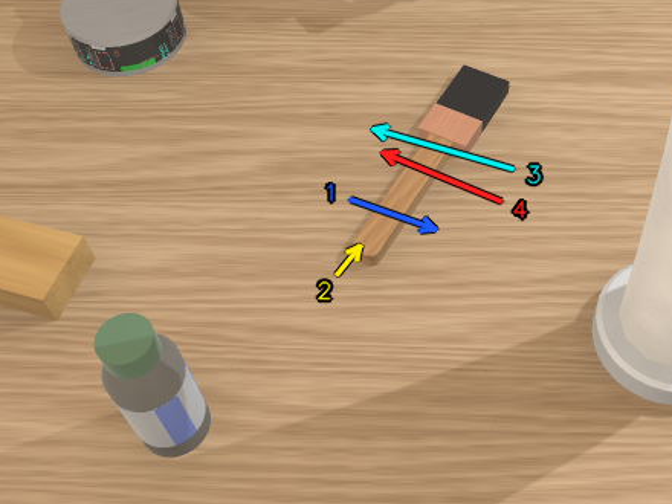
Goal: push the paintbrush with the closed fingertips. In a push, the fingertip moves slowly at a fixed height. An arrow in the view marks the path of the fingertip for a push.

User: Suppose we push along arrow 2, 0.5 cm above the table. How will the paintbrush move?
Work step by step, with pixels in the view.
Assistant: The push goes from (337, 274) to (359, 246).
In the view, it goes mostly up.
The center of mass is at (438, 147).
The push's line passes through the center of mass.
Pushing up, through the center of mass, slides it with almost no turn.
Answer: It slides along with almost no turn.
